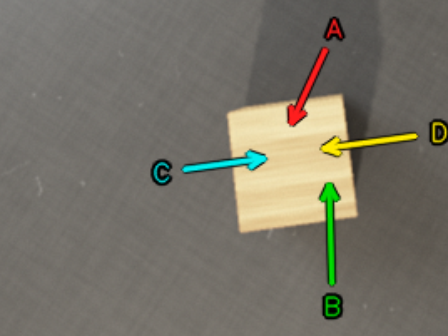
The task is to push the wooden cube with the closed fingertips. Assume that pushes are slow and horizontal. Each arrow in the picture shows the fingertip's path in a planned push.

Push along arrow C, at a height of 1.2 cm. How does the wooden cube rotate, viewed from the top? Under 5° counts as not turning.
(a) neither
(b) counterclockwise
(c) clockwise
a
